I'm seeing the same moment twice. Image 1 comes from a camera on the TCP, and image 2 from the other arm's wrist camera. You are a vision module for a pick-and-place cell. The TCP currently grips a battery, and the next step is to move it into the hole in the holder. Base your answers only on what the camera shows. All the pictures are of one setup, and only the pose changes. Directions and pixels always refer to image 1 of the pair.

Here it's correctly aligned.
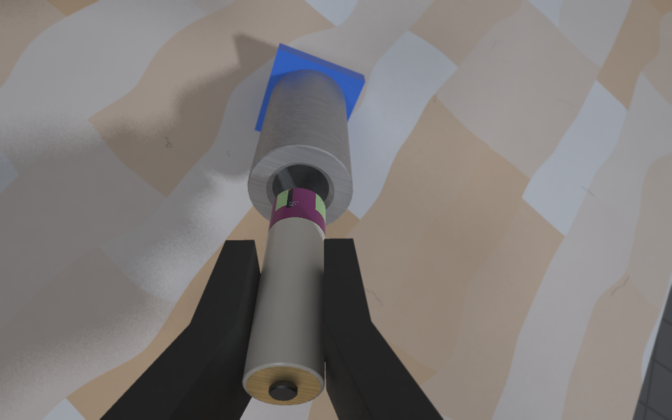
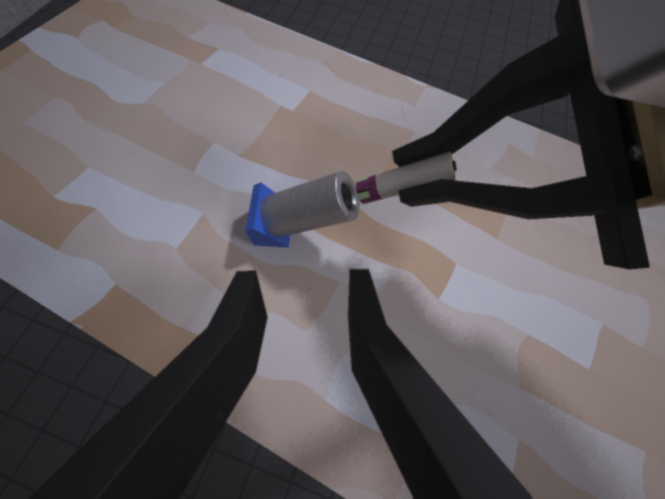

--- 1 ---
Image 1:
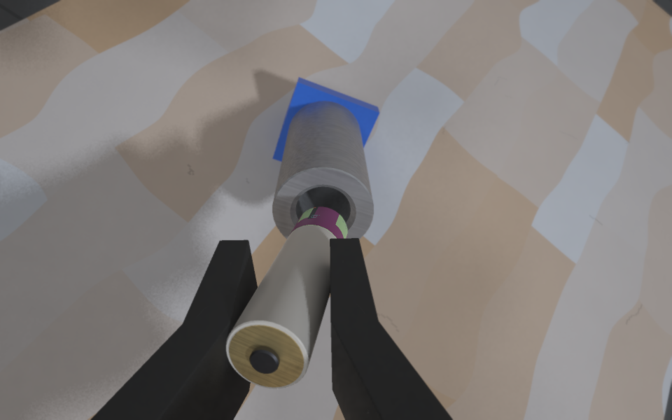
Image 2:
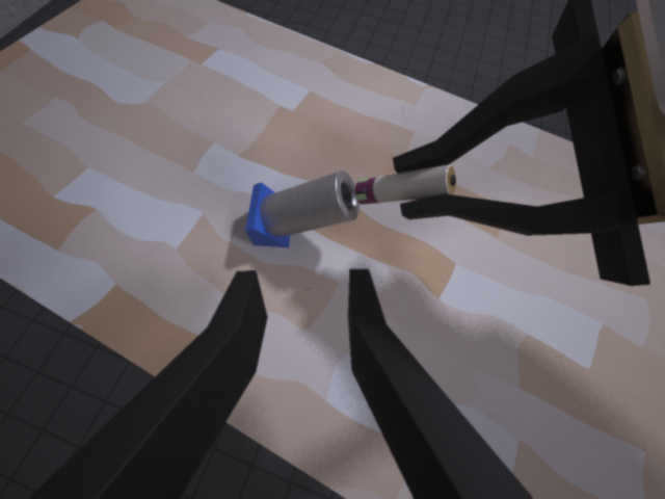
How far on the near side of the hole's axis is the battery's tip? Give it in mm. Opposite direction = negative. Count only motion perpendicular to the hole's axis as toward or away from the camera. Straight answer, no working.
-0.1
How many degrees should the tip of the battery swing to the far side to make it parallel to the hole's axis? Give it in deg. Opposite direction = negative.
-10.5

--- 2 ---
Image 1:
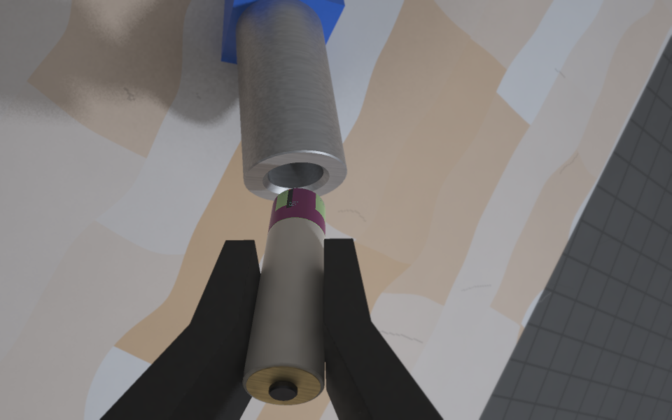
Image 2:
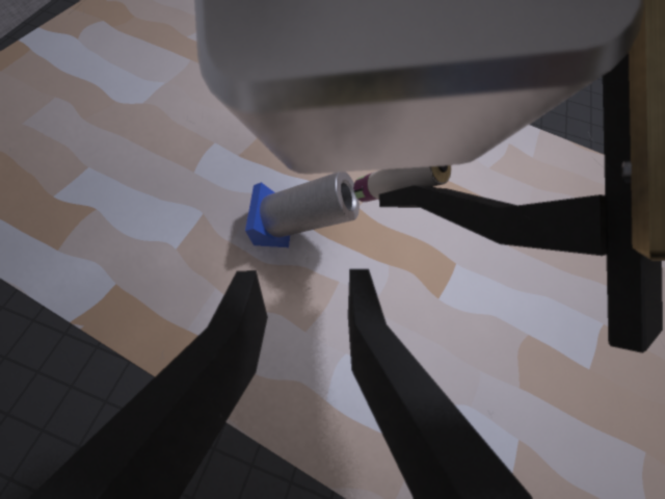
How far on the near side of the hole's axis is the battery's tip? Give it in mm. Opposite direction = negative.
+4.3
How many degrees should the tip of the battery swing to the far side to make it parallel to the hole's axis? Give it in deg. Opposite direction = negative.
-27.8

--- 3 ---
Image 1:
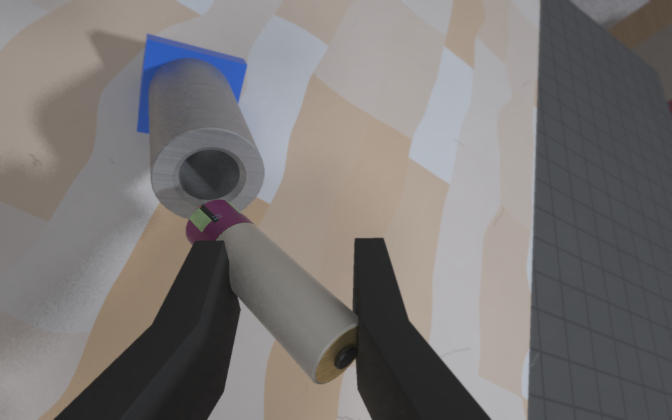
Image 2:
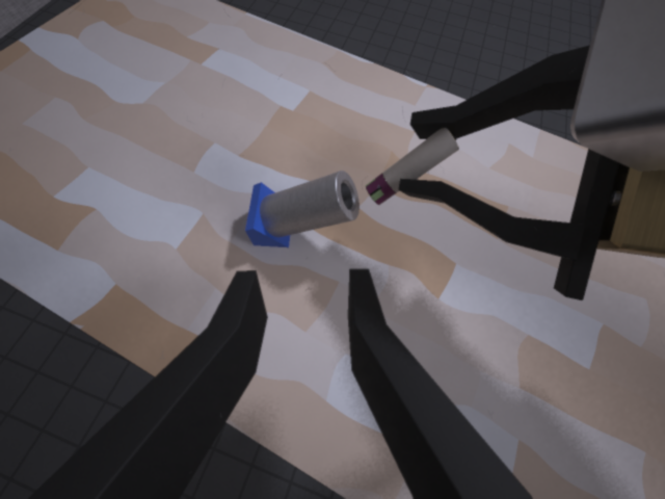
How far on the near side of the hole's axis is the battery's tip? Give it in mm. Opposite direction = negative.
-5.4

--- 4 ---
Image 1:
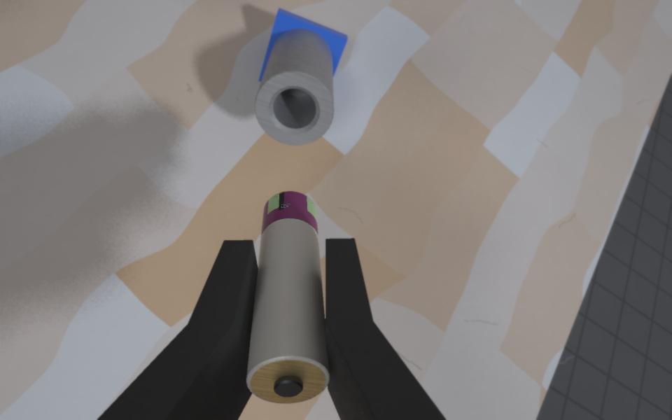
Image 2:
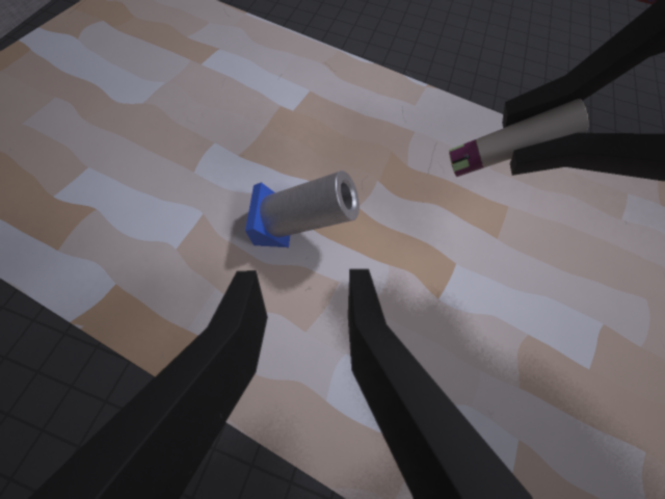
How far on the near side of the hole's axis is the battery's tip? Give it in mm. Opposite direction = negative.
-2.9
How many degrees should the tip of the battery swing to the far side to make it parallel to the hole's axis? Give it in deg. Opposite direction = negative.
-3.2

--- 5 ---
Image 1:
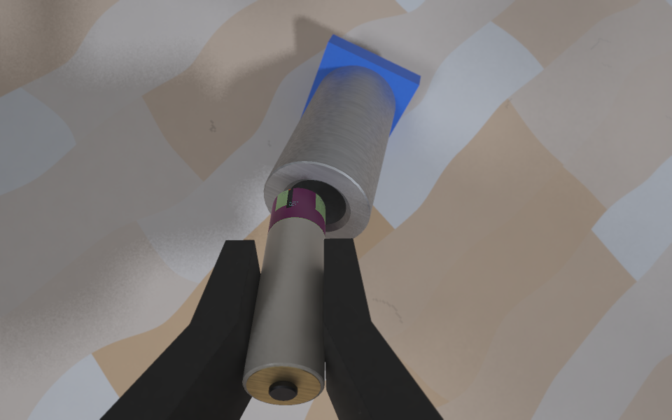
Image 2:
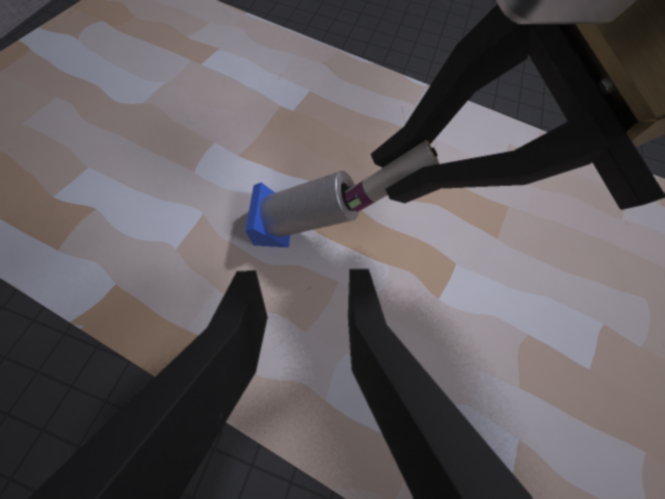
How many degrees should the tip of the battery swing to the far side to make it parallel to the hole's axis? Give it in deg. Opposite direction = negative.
-9.3
